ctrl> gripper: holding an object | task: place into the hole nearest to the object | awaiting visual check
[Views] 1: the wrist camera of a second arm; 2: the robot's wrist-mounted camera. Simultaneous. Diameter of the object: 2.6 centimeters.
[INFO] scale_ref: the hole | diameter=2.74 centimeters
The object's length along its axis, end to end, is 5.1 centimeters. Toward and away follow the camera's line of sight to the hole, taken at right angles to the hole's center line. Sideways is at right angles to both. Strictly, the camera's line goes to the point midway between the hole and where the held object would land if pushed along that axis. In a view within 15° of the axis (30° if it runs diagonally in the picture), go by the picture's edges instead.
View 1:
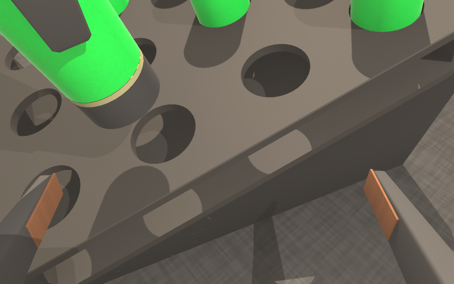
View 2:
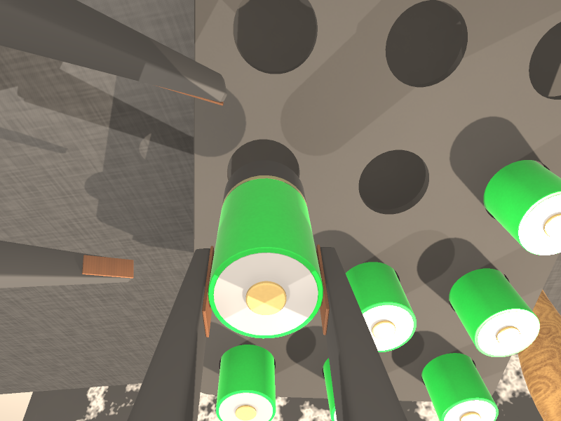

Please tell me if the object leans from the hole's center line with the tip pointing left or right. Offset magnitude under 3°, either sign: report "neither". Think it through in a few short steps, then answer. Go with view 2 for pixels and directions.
Tip at [264, 197]
50 mm back along its center line: [266, 296]
If it were straight, that would be at [266, 296]
The difference has a component of 0.0 px left
At about 4.46 px/mm, that's 0.0 / 4.46 = 0.0 mm
Its tail end leans asin(0.0 / 50) = 0° that way
=> neither
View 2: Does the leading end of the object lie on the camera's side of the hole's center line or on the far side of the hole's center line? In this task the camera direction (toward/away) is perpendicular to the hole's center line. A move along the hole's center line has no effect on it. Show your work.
View 2: tip at [264, 197], hole at [263, 174]
View 1: tip at [124, 96], hole at [162, 132]
Let g be the gap along the axis, d the offset away from view 2's camera, and s the offset to the right in view 2
s ≈ 0.2 mm
In view 2 it looks 7.5 mm out along the axis: 0.4 g + 0.92 d = 7.5
In view 1 it looks 17.0 mm out along the axis: 0.67 g - 0.07 d + 0.74 s = 17.0
Solving: g = 24.9 mm, d = -2.7 mm
=> Camera's side
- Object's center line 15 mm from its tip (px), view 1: [98, 65]
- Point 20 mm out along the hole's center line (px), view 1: [138, 101]
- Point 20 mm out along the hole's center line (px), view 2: [263, 197]
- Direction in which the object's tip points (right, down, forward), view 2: [-0.04, -0.47, 0.88]
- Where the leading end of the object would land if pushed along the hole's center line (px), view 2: [263, 167]
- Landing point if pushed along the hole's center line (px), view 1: [156, 135]
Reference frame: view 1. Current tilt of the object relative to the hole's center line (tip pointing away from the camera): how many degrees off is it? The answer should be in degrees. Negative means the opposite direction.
0
